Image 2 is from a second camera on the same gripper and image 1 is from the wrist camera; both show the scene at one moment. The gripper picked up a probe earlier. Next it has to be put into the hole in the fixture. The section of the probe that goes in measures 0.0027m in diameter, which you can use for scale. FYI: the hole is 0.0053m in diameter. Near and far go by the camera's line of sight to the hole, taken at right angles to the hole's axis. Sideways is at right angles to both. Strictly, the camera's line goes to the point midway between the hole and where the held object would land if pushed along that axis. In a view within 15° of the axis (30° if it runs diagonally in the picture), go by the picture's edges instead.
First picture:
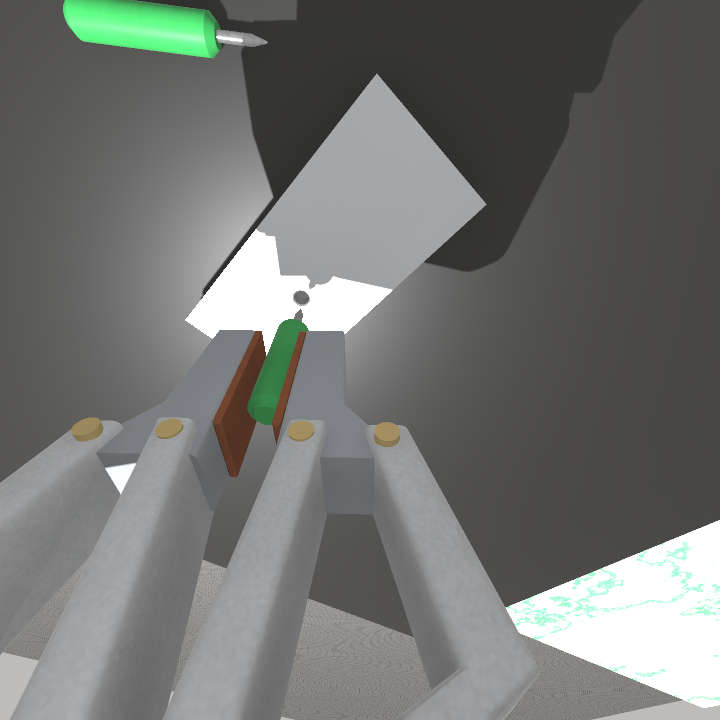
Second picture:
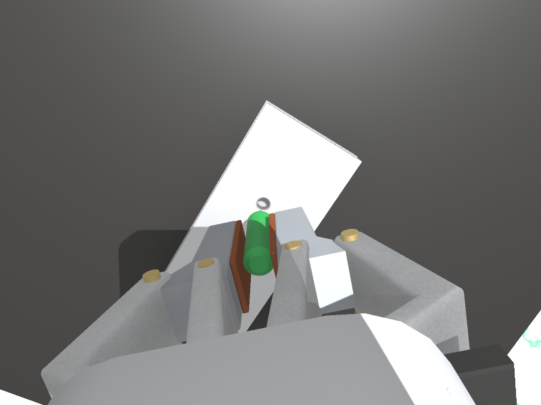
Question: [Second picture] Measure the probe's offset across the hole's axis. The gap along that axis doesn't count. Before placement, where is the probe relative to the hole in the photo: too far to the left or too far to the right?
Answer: It's too far to the left.
